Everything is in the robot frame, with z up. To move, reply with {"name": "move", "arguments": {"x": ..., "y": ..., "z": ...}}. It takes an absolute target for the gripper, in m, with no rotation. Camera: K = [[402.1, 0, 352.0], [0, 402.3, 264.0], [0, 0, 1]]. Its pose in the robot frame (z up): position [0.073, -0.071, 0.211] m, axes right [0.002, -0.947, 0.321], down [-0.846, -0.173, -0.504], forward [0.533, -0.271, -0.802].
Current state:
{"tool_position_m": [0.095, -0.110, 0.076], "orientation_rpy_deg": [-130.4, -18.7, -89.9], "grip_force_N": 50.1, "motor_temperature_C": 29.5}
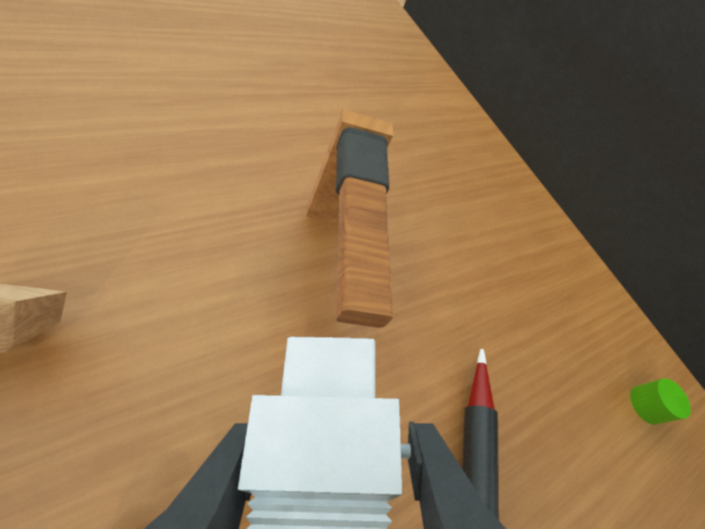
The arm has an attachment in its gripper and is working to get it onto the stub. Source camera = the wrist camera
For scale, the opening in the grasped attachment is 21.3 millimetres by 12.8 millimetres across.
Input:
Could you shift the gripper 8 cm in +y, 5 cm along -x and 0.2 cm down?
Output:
{"name": "move", "arguments": {"x": 0.045, "y": -0.030, "z": 0.074}}
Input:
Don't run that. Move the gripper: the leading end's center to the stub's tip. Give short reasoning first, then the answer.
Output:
Now at [0.095, -0.110, 0.076]
Move by [0.016, -0.014, -0.005]
x: 0.095 + 0.016 = 0.111
y: -0.110 - 0.014 = -0.124
z: 0.076 - 0.005 = 0.071
So: {"name": "move", "arguments": {"x": 0.111, "y": -0.124, "z": 0.071}}
